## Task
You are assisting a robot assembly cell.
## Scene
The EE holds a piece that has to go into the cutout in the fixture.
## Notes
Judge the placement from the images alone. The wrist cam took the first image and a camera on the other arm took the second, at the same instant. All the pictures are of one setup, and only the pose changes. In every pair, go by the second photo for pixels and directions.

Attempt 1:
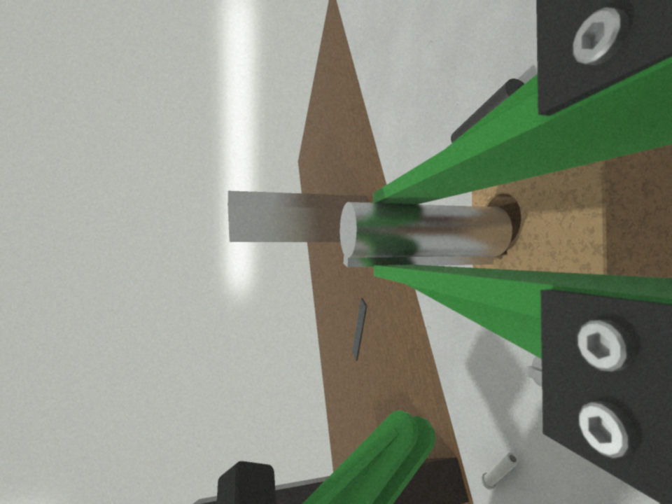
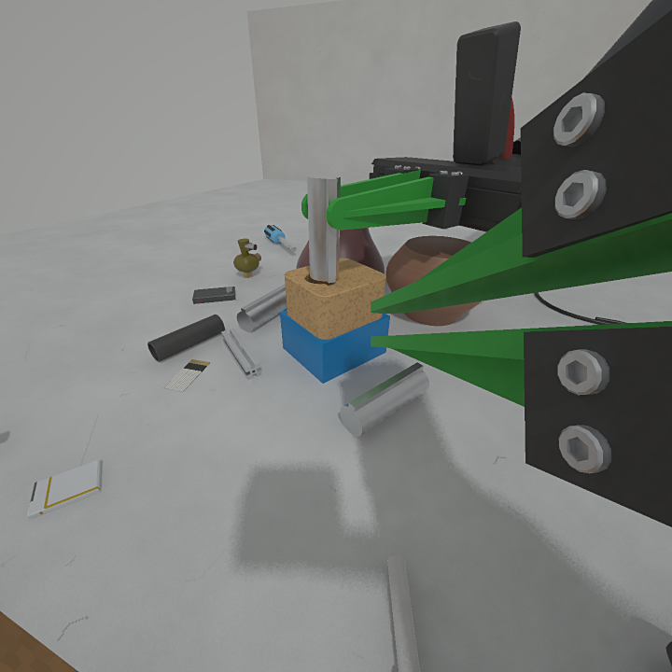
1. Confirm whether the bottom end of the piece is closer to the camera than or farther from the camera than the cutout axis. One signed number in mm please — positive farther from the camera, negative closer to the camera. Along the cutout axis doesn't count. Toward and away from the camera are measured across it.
-3.4

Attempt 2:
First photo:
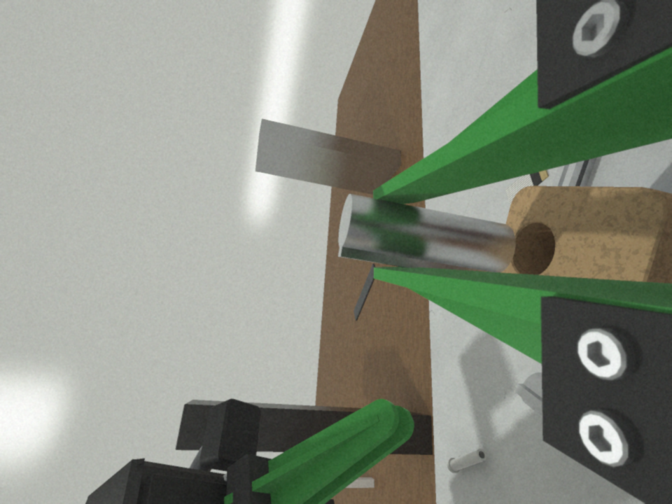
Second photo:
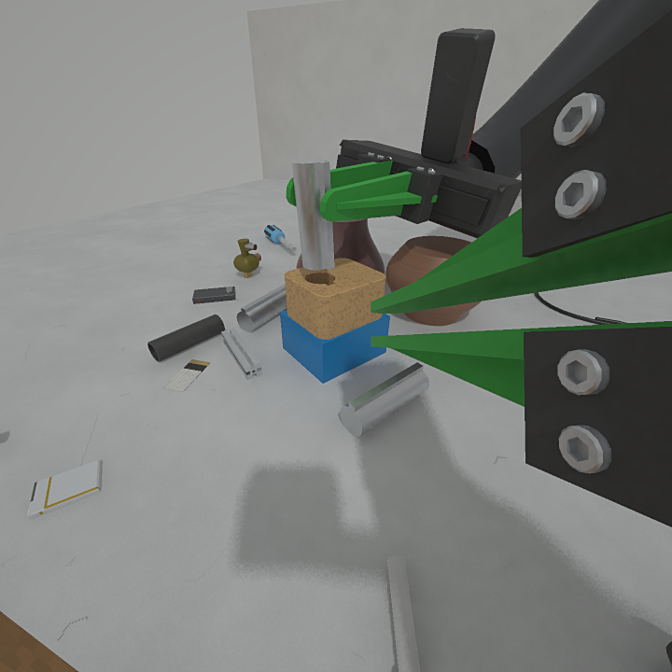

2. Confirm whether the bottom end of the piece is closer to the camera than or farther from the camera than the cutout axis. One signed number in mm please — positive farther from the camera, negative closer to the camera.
-3.5

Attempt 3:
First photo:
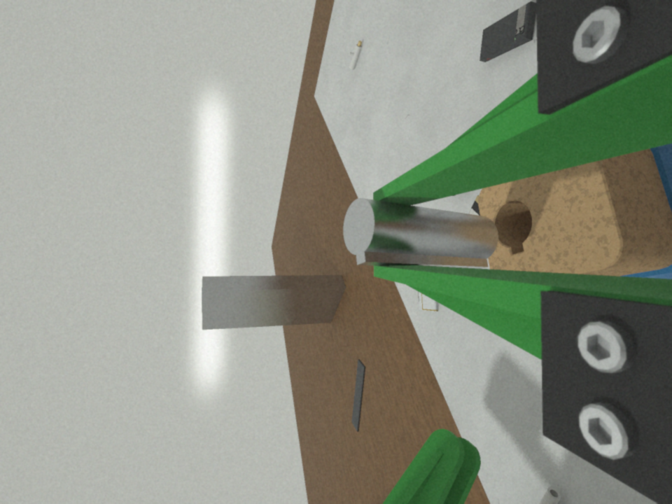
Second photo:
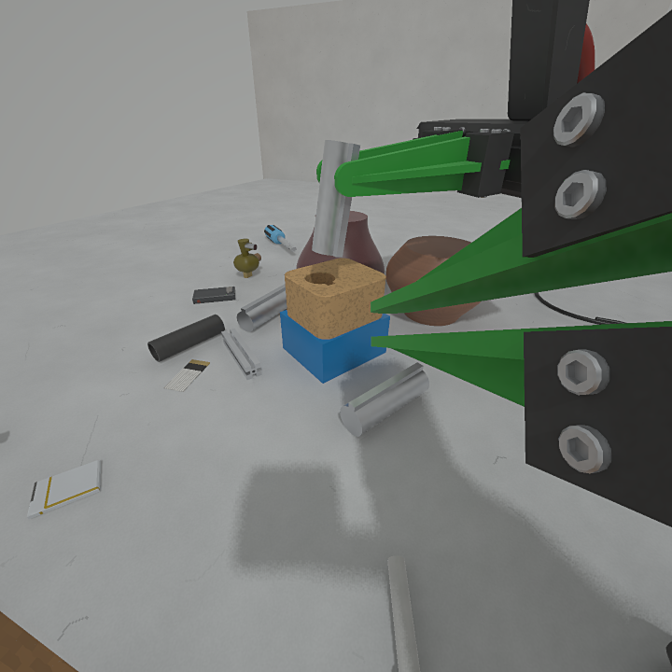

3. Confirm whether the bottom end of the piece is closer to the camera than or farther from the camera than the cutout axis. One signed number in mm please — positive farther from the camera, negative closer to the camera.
-5.4

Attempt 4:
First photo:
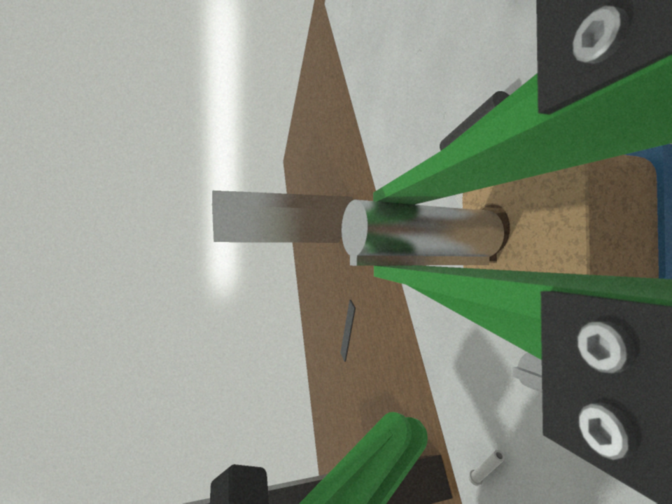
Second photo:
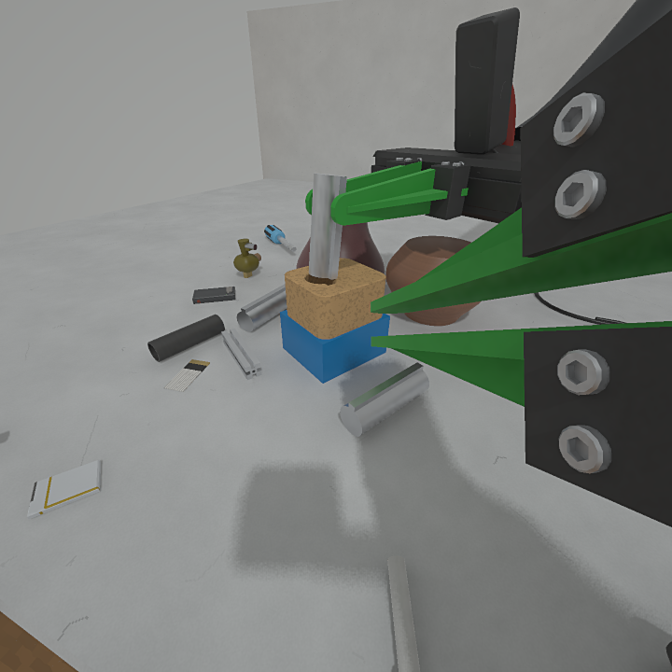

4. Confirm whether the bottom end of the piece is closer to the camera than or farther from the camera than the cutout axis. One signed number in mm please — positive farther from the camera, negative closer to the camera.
-1.1
